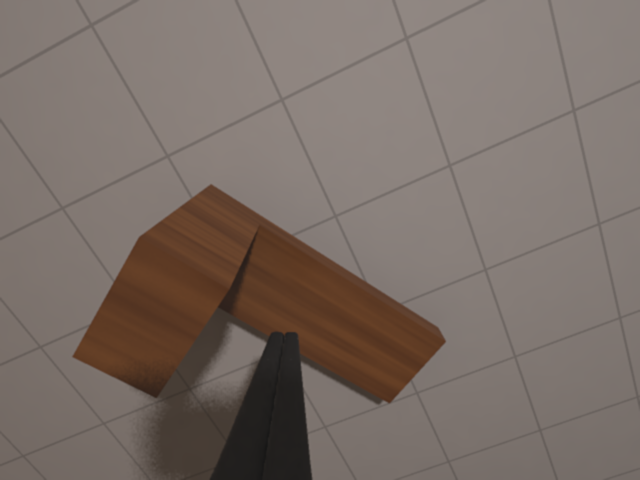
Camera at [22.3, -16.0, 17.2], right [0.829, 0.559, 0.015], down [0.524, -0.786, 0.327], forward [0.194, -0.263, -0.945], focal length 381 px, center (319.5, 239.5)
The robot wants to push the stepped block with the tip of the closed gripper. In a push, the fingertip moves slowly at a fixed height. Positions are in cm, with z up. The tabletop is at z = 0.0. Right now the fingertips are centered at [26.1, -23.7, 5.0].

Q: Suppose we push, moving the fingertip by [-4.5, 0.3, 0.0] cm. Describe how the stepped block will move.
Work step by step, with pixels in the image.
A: The push goes from [284, 348] to [180, 283].
In the image, it goes mostly left.
The center of mass is at [253, 291]. Projected to the push's height, it's at [243, 323].
The push's line passes through the center of mass.
Pushing left, through the center of mass, slides it with almost no turn.
Answer: It slides along with almost no turn.
